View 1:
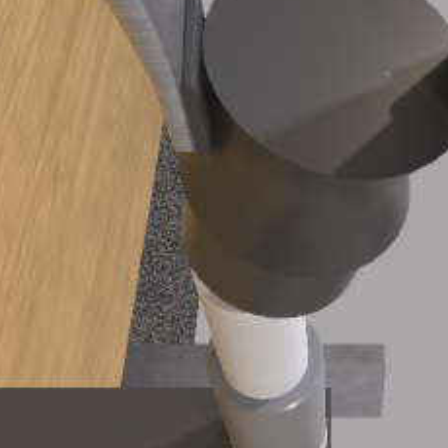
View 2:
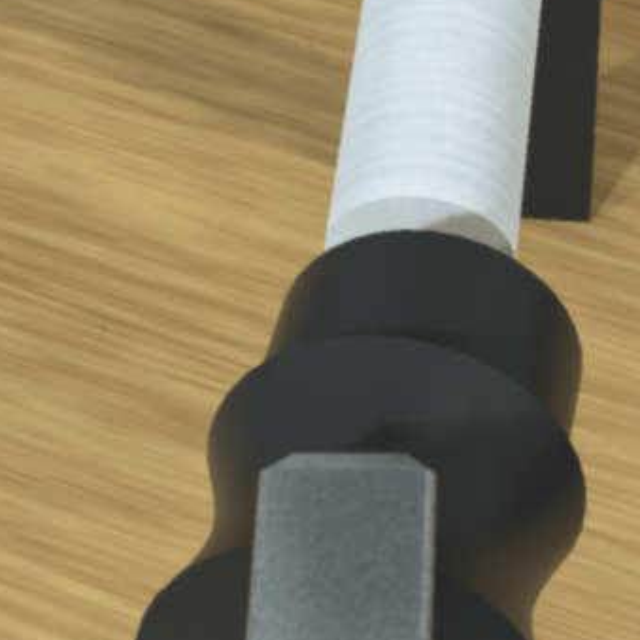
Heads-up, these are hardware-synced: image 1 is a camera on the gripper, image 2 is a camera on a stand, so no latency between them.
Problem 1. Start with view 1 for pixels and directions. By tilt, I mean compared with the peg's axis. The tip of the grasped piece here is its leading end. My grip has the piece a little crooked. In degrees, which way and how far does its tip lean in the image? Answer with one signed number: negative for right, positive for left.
15°
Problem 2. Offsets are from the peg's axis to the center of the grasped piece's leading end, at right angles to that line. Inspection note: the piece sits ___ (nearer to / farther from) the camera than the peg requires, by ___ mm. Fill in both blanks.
Nearer to, 3.7 mm
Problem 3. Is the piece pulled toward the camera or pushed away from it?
pulled
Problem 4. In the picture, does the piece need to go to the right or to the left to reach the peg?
It needs to go to the left.
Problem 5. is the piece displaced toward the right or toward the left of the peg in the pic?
toward the right
